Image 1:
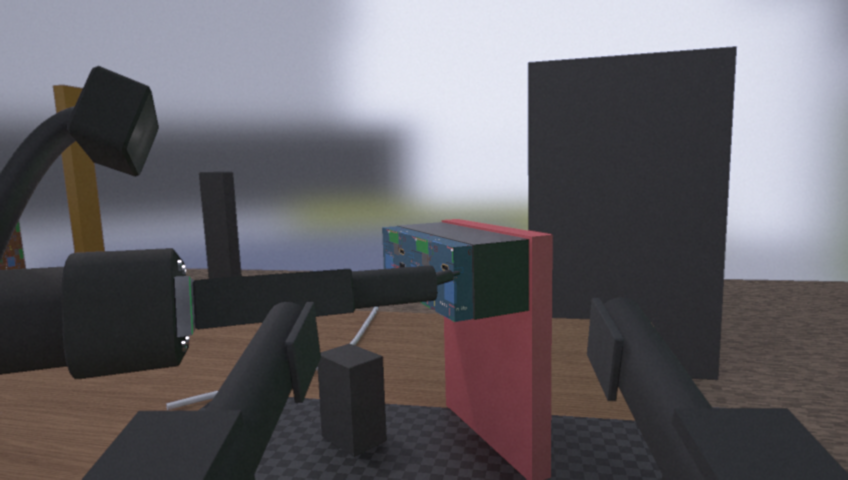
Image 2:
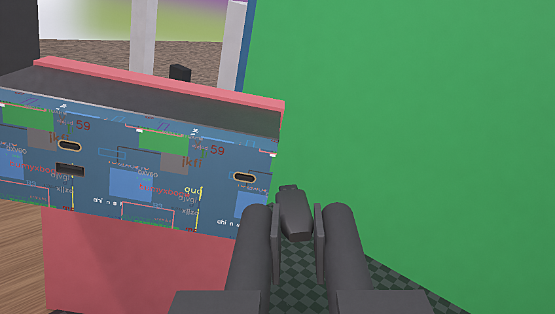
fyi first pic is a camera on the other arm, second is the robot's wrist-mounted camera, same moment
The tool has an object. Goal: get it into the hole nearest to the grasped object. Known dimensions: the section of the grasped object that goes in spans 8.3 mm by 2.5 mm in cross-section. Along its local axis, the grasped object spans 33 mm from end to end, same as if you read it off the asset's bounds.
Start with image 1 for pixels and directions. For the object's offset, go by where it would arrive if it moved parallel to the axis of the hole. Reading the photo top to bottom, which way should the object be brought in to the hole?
Toward the top

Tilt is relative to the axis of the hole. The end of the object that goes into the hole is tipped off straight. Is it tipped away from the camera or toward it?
away

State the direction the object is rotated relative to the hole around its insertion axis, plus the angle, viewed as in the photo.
counterclockwise, 13°

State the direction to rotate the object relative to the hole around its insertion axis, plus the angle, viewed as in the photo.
clockwise, 13°

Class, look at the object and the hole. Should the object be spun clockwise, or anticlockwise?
clockwise

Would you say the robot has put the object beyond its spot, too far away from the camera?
No

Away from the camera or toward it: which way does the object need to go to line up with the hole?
away

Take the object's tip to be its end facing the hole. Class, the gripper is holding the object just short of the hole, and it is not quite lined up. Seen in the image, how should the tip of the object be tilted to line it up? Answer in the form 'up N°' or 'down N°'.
down 8°

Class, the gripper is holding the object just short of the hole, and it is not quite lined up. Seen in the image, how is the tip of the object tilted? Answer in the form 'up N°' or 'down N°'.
up 8°
